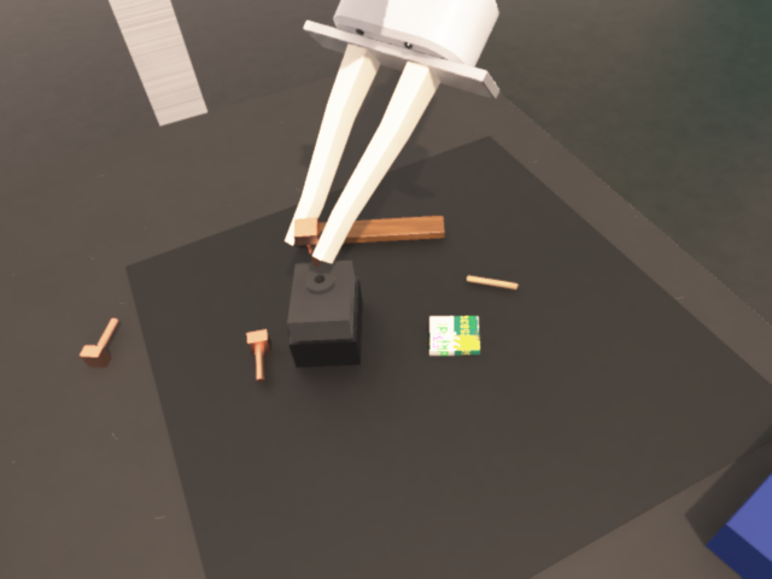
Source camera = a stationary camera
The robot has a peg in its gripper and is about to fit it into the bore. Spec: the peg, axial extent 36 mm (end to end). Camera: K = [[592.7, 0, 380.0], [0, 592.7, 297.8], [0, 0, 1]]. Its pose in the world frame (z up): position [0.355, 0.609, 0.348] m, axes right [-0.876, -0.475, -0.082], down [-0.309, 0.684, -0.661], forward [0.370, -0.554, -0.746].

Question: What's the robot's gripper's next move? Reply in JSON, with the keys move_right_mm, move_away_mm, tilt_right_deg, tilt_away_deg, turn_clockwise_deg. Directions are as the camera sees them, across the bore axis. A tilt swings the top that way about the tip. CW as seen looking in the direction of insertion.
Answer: {"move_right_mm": -0.8, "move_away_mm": -3.6, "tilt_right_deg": 3, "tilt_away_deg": 8, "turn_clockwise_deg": 0}

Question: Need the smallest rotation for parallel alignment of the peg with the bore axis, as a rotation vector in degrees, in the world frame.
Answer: [8, 3, 0]

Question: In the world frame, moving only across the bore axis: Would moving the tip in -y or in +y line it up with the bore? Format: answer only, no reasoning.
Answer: +y

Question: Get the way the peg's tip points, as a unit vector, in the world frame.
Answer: [0.05, -0.14, -0.99]

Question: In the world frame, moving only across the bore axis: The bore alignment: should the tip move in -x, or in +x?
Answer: -x

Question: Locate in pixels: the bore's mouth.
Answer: (319, 279)

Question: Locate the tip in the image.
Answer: (317, 263)

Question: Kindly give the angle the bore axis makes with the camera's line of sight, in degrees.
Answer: 45

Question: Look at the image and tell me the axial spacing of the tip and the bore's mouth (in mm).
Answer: 11

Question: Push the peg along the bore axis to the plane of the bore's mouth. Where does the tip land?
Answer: (319, 274)

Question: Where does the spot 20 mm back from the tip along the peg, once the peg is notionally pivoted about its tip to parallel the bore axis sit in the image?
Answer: (311, 239)
